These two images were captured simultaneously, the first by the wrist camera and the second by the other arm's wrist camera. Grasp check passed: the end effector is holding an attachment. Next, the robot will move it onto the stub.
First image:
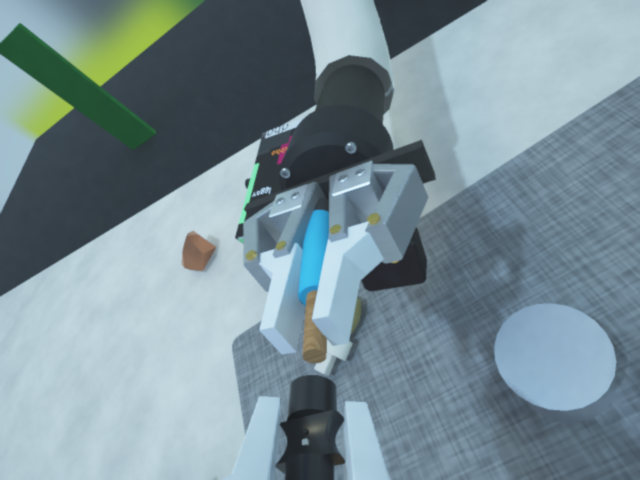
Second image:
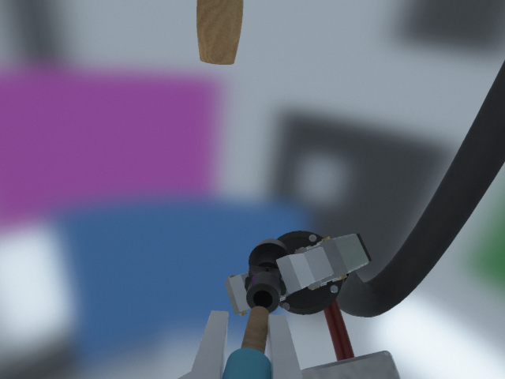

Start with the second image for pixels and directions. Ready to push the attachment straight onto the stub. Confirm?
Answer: Yes. It's lined up and straight, so push it straight on.
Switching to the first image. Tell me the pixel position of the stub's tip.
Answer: [314, 356]
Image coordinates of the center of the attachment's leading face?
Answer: [313, 387]
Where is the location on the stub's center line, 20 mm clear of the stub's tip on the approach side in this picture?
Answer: [311, 418]
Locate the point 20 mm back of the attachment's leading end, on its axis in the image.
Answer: [310, 459]
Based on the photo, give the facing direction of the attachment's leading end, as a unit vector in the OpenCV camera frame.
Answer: [0.03, -0.62, 0.79]
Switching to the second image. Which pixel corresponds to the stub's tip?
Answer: [259, 315]
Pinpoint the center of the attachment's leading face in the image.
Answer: [262, 299]
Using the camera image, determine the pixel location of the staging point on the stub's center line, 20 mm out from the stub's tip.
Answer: [265, 287]
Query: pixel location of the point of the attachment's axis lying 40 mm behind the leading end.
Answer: [271, 256]
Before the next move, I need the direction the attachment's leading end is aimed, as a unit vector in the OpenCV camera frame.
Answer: [-0.15, 0.21, -0.97]
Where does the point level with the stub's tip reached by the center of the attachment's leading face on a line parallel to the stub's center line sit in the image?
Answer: [259, 315]
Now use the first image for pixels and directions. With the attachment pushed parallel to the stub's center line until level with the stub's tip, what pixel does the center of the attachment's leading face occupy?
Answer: [314, 356]
